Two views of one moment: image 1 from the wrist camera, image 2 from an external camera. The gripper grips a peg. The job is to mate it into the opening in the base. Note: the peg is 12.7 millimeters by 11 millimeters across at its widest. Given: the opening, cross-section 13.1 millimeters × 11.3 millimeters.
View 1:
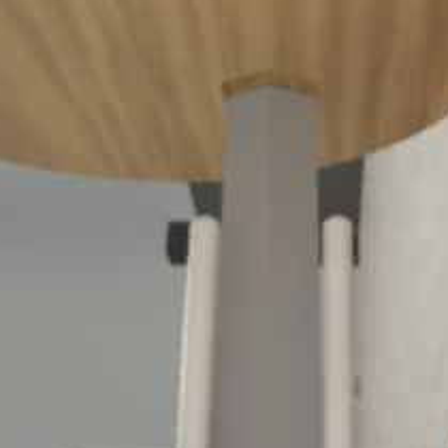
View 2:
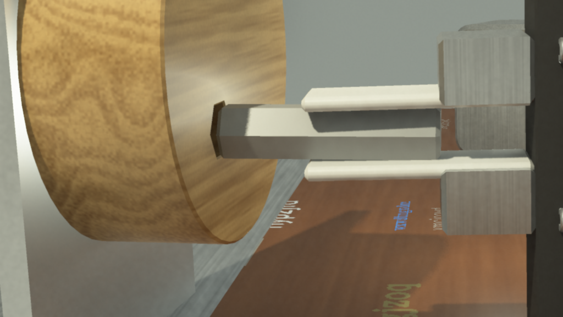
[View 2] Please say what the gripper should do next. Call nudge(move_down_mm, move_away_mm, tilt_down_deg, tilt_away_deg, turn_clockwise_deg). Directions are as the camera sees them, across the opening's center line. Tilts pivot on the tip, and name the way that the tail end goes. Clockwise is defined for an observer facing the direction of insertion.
nudge(-0.3, 1.4, 0, -7, 0)

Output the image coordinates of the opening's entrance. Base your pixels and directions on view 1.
[270, 95]

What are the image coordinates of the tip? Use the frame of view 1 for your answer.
[271, 106]

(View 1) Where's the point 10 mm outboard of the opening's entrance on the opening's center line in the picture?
[268, 170]

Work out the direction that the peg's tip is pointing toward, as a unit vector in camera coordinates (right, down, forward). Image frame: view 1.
[-0.03, -0.89, 0.46]

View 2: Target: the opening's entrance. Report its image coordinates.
[220, 129]

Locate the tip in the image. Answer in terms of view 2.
[221, 131]

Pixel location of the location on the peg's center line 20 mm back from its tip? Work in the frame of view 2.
[312, 131]

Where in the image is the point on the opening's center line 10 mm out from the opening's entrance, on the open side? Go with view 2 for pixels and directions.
[264, 129]

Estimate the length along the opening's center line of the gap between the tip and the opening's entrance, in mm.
1 mm

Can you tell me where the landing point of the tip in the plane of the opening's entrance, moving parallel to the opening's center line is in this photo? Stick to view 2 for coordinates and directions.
[218, 131]

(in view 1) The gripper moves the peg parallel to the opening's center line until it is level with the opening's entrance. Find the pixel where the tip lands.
[271, 100]

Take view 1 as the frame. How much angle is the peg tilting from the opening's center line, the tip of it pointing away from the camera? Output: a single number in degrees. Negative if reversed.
+6

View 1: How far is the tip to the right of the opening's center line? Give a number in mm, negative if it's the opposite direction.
0

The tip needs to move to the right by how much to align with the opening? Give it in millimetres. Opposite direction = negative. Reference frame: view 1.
0
